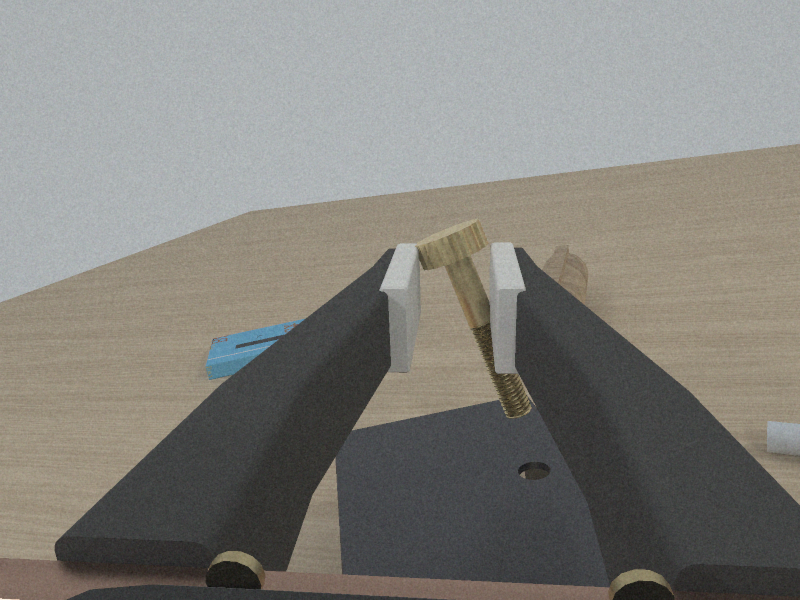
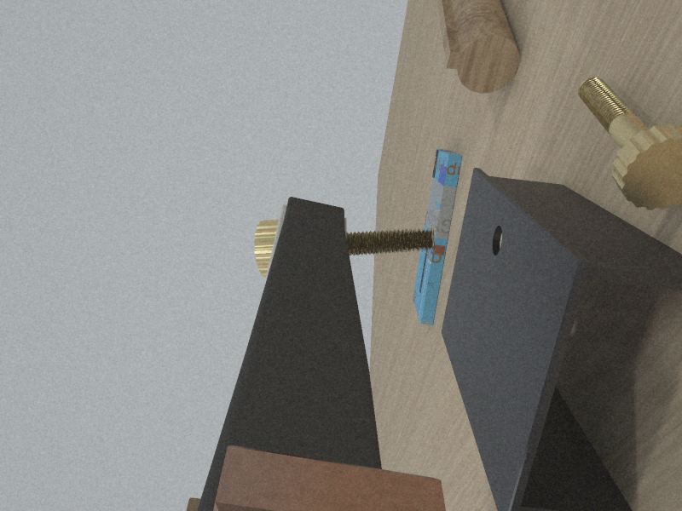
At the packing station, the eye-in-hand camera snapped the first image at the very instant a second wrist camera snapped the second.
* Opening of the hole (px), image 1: [534, 470]
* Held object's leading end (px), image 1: [518, 412]
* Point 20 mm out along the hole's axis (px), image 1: [527, 409]
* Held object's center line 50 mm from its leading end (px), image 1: [454, 252]
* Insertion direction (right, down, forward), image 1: [0.16, 0.95, 0.28]
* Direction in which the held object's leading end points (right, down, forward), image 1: [0.39, 0.91, 0.17]
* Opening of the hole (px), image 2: [497, 240]
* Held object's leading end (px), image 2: [434, 239]
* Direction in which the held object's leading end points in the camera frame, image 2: [0.98, -0.05, -0.19]
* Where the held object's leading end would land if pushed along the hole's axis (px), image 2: [494, 246]
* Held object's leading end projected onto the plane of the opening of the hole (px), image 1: [525, 470]
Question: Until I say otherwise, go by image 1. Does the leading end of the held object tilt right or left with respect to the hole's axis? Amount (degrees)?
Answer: Right, 14°
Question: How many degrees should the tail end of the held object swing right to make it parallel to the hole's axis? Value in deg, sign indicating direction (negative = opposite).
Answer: 14
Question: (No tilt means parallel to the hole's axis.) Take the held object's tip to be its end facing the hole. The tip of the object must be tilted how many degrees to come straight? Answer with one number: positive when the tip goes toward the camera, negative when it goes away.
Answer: -4°
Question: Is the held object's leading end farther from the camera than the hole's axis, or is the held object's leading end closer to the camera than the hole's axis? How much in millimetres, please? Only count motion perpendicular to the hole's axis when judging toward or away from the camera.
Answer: Farther, 0.5 mm
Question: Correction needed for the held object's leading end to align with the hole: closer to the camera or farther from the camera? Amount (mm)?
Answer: Closer, 0.5 mm
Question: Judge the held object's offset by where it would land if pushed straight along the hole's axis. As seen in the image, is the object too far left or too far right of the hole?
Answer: Too far left
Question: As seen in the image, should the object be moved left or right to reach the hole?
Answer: Right
